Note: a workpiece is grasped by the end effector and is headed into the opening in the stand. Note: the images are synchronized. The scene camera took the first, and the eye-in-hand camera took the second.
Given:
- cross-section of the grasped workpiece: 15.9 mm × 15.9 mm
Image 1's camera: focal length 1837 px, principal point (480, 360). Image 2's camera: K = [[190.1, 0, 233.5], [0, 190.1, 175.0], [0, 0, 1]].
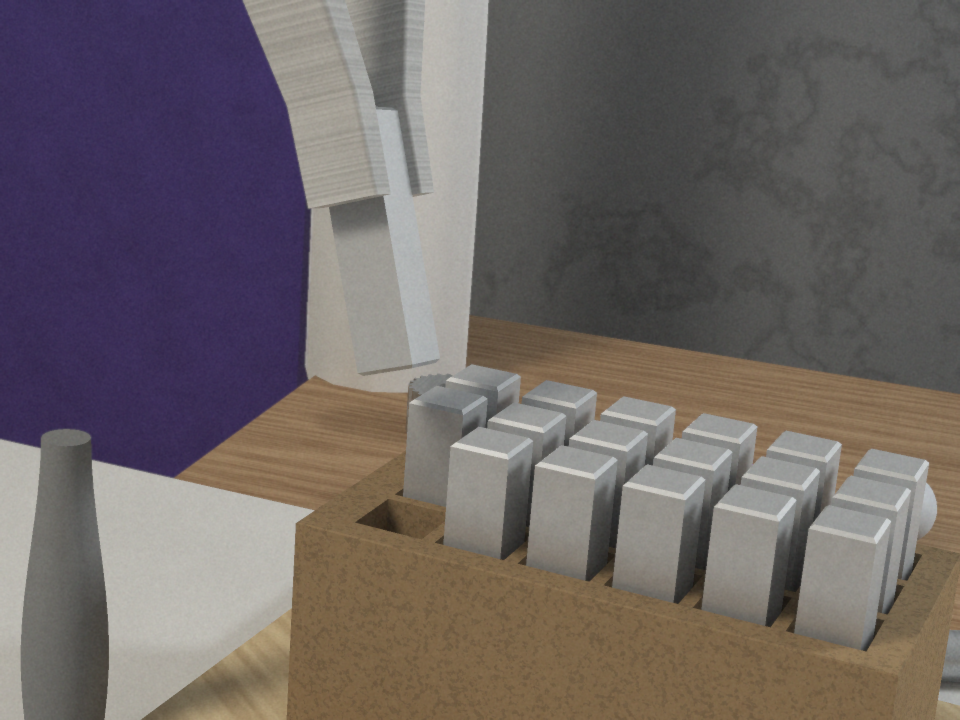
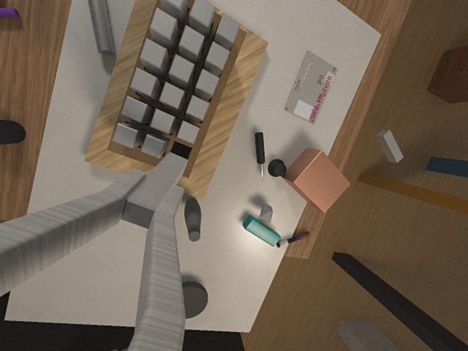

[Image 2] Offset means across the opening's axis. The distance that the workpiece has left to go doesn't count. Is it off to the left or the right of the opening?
left
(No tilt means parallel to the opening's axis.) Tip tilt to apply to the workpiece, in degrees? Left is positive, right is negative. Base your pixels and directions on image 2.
+16°
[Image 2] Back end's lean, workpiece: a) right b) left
b
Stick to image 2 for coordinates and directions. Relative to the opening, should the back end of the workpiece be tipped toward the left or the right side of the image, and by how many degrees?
Toward the right side, 16 degrees
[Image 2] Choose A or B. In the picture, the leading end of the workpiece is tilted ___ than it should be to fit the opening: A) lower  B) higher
B
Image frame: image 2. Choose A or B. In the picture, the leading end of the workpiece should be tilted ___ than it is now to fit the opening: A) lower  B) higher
A
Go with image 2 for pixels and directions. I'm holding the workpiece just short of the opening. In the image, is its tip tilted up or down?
Up
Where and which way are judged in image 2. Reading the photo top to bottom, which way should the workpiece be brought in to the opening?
Toward the top
